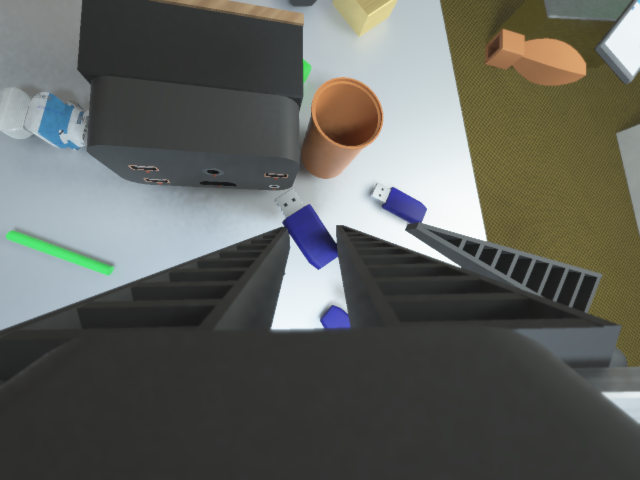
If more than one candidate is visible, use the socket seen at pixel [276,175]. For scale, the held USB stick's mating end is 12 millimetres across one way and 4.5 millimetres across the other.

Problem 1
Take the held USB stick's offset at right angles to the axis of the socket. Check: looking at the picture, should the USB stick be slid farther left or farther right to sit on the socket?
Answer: Farther left
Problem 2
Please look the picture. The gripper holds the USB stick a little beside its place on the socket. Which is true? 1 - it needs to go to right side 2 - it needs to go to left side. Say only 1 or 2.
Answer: 2
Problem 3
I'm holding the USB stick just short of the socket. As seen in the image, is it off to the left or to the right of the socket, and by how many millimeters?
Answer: To the right, 4.1 mm
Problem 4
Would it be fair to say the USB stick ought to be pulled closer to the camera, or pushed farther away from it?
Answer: pushed
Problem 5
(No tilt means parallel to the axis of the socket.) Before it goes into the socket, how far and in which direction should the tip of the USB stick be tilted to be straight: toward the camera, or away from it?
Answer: 3.5° away from the camera
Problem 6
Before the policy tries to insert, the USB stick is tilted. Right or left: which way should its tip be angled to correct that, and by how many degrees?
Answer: Right, 33.6 degrees
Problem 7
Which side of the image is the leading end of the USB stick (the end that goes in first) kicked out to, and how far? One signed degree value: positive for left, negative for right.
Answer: 33.6°
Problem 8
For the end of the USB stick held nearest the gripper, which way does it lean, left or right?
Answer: right
